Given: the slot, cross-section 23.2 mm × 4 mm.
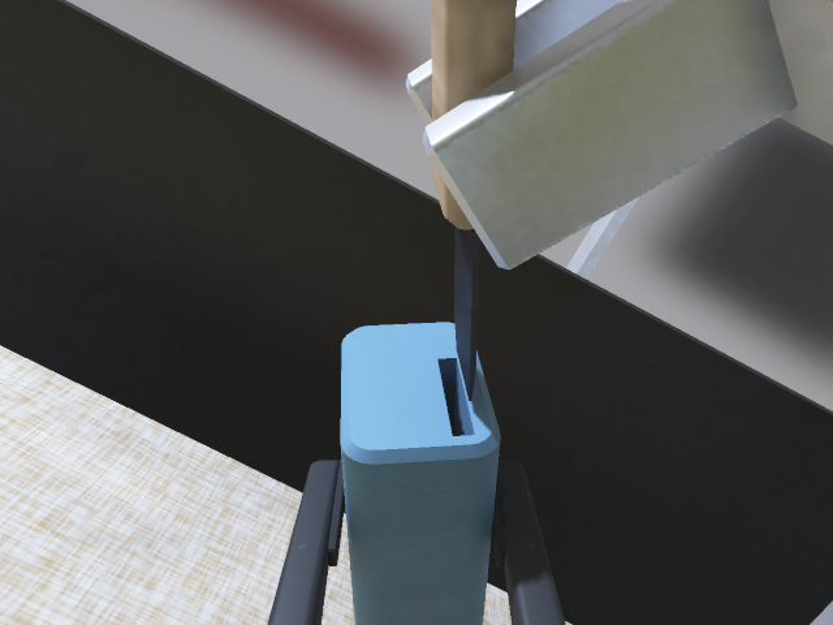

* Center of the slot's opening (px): (454, 394)
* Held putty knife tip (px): (463, 373)
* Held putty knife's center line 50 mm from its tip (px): (468, 115)
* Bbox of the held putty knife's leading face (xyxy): [456, 350, 471, 400]
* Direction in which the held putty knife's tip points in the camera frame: [0.02, 0.85, 0.53]
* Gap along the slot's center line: 1.8 mm
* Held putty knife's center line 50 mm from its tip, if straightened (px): (476, 115)
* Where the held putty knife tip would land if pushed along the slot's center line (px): (463, 381)
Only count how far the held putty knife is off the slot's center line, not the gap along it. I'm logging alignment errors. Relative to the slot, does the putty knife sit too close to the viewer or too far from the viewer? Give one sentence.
It sits too far from the viewer.
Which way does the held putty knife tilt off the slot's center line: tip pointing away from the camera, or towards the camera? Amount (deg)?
0°
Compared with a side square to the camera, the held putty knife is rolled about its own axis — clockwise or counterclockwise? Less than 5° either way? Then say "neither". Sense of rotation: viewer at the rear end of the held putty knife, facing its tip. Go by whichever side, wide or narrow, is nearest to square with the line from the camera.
Counterclockwise
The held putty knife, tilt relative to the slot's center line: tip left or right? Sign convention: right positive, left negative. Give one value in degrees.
1
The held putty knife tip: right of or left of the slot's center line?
Right
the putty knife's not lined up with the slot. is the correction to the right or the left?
to the left
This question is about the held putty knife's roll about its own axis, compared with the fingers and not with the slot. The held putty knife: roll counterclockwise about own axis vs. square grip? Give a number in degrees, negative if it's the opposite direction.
0
